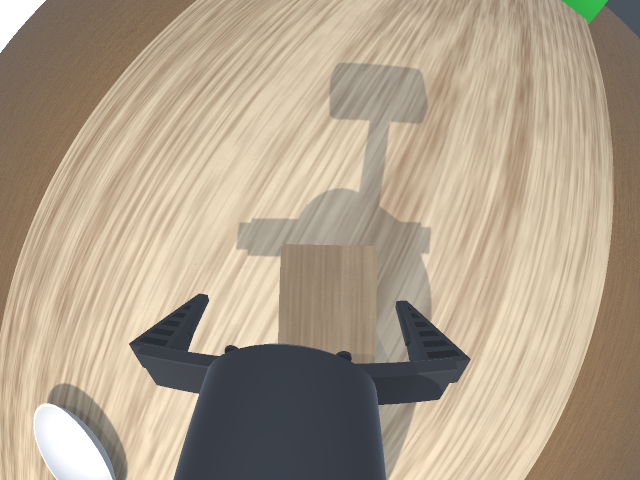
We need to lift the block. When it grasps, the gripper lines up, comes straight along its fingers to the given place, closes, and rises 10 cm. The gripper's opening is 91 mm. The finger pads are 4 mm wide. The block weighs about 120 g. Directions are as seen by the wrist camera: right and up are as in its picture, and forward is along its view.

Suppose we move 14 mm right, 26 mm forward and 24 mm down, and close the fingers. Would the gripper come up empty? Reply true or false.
false
